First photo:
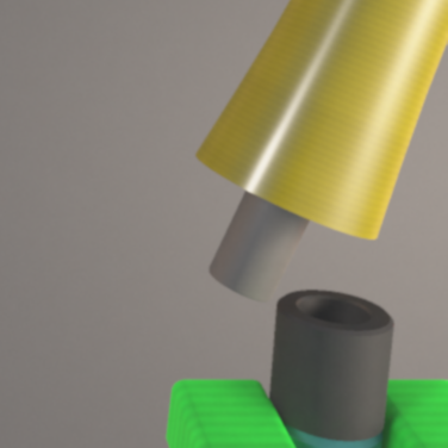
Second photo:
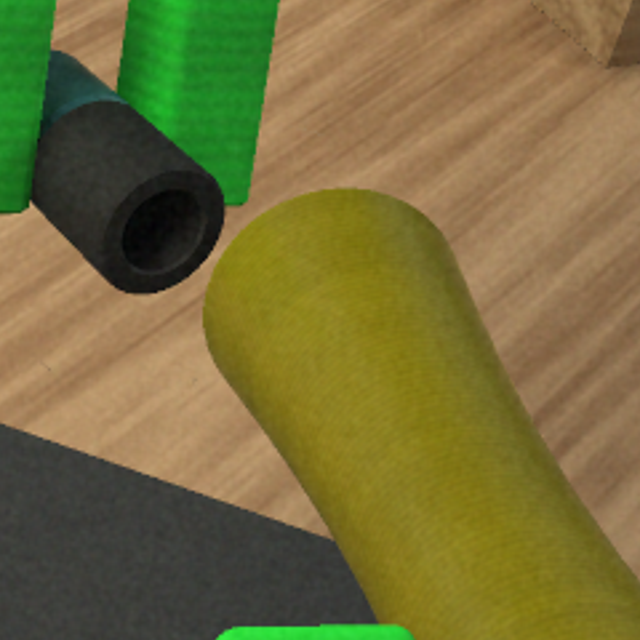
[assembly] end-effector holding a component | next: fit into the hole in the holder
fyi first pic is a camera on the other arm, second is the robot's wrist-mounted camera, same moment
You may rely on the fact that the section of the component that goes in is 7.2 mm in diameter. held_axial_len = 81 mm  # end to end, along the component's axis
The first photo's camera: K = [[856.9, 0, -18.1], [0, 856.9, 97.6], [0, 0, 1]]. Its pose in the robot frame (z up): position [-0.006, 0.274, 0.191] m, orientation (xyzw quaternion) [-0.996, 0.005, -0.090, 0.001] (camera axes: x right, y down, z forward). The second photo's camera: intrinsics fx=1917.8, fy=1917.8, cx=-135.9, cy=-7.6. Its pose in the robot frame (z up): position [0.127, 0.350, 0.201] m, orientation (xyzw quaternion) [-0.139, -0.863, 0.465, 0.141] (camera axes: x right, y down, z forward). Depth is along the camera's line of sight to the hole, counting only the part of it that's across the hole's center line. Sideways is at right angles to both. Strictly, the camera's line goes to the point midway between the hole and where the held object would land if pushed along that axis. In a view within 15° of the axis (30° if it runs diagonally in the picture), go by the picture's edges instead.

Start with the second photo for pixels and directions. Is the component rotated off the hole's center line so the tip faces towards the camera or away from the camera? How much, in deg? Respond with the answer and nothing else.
Away, 18 degrees

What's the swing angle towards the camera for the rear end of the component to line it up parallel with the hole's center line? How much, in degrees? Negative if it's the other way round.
-18

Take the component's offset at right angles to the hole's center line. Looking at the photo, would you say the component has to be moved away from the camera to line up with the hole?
No
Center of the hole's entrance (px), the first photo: [334, 309]
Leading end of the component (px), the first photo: [238, 285]
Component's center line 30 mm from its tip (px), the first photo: [361, 32]
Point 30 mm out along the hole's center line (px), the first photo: [358, 39]
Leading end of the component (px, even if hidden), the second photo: [294, 242]
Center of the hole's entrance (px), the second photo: [163, 232]
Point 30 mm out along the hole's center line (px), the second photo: [391, 447]
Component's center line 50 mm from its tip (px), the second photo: [517, 627]
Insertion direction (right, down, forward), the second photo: [-0.39, -0.38, 0.84]
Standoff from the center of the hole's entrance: 2.8 mm
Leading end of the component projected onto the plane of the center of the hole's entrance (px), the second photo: [275, 225]
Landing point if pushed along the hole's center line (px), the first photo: [236, 309]

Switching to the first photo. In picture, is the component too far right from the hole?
No

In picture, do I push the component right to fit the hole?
Yes
